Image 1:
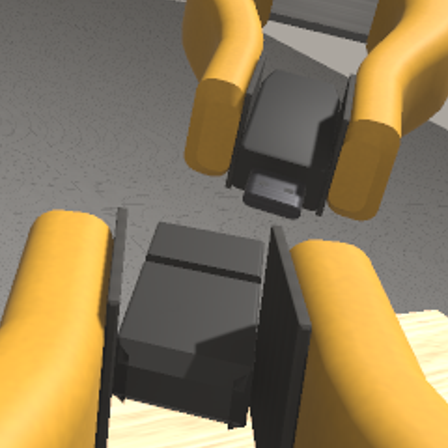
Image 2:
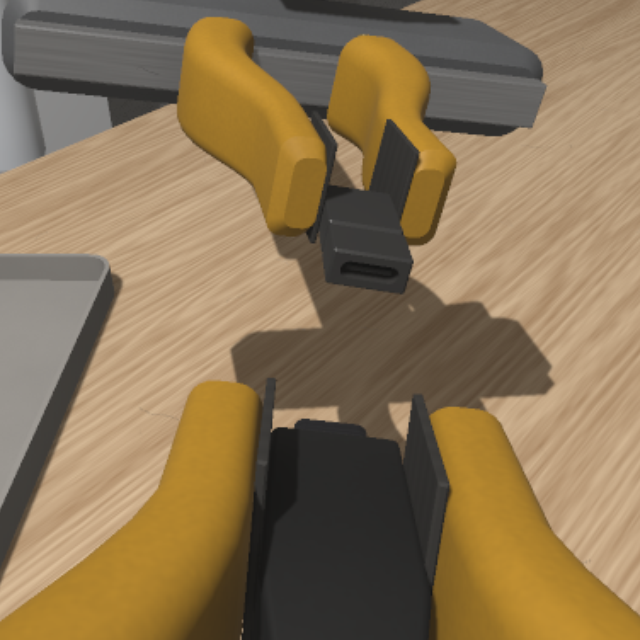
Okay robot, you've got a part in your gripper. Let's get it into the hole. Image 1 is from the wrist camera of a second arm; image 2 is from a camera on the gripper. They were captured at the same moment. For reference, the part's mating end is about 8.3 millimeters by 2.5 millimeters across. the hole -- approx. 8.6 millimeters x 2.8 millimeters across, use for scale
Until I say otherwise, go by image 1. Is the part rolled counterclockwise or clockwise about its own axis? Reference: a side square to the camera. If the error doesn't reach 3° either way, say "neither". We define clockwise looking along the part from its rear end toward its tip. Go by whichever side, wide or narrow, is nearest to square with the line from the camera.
neither
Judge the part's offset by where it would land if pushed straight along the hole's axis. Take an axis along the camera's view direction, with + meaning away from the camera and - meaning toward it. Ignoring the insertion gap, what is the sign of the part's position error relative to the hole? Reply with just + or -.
+
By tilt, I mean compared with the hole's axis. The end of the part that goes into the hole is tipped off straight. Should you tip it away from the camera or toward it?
toward
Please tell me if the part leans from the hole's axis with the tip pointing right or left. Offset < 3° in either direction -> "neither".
Left
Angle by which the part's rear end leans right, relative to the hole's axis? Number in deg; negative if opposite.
5
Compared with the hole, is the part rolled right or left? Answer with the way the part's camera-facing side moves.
Right
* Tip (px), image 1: [270, 207]
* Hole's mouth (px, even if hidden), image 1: [207, 253]
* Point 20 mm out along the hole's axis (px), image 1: [223, 182]
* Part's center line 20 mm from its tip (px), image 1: [289, 135]
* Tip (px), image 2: [330, 430]
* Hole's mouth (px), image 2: [369, 272]
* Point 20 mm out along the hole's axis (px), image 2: [389, 357]
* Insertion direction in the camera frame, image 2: [0.06, -0.46, 0.89]
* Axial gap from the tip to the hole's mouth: 28 mm
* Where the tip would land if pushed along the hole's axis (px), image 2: [315, 300]
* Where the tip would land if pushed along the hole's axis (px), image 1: [262, 313]
